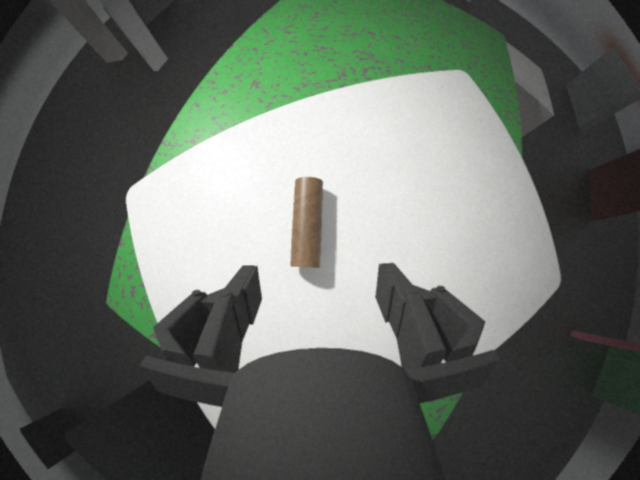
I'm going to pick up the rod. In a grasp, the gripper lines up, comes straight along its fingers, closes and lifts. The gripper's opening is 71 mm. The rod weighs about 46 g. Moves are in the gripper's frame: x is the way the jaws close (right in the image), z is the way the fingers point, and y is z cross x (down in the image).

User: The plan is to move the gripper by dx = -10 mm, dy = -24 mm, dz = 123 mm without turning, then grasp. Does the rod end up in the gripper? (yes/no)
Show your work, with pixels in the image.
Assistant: Open fingertips: (275, 205) and (341, 204)
Their height above the table: 21 mm
Way in: clear.
The fingers overlap it by 17 mm from their tips.
Width at the pads: 31 mm
Once gripped, the pads press on it about 5° from head-on.
Weight: about 46 g
Center of mass: (306, 223)
The pads can hold that.
Answer: yes
